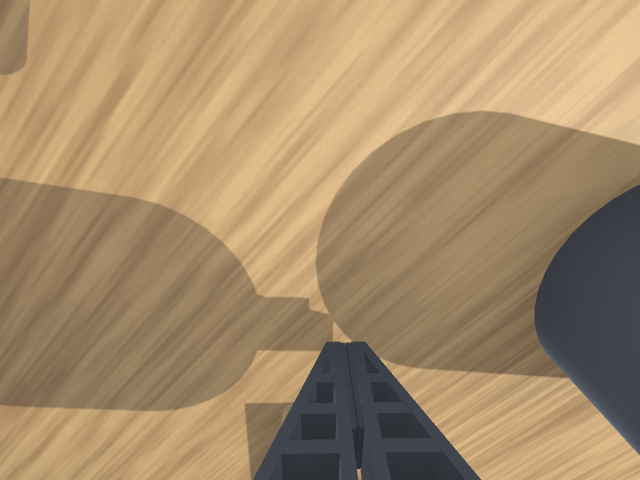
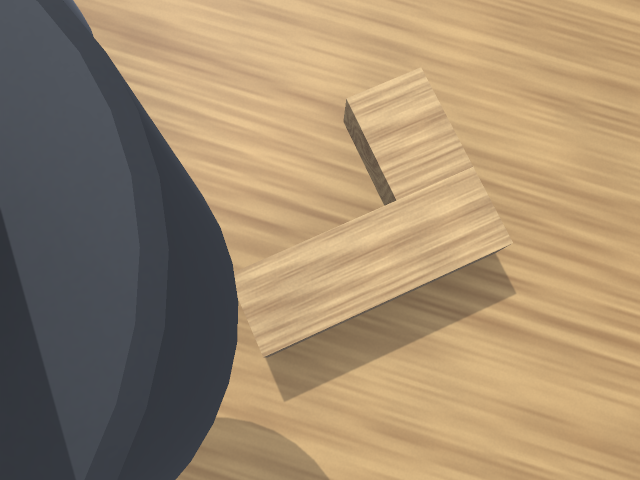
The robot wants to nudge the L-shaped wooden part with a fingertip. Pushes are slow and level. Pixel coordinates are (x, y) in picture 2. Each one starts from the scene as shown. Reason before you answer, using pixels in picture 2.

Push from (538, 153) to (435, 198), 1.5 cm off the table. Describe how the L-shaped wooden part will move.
Center of mass: (380, 225)
The line of the push goes through the center of mass.
That leaves almost no lever to turn it.
Answer: It slides along with almost no turn.

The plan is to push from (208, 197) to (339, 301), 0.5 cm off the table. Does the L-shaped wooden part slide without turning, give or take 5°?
Center of mass: (380, 225)
Looking along the push, its line passes 2.8 cm right of the center of mass.
Pushing on the right turns it counterclockwise.
Answer: No.

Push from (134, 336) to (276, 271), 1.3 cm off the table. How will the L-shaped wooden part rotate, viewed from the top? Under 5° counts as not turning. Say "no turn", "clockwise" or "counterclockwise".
Center of mass: (380, 225)
The line of the push goes through the center of mass.
That leaves almost no lever to turn it.
Answer: no turn

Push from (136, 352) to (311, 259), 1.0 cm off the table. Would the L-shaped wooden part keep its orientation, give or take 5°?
Center of mass: (380, 225)
Looking along the push, its line passes 0.1 cm left of the center of mass.
That leaves almost no lever to turn it.
Answer: Yes

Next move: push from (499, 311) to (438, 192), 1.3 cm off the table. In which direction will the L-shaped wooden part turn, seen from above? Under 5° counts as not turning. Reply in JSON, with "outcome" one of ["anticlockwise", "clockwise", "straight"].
Center of mass: (380, 225)
Looking along the push, its line passes 2.2 cm right of the center of mass.
Pushing on the right turns it counterclockwise.
Answer: {"outcome": "anticlockwise"}

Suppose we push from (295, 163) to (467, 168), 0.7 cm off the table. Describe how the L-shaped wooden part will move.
Center of mass: (380, 225)
Looking along the push, its line passes 2.2 cm left of the center of mass.
Pushing on the left turns it clockwise.
Answer: It slides, and turns clockwise by about 40° (seen from above).
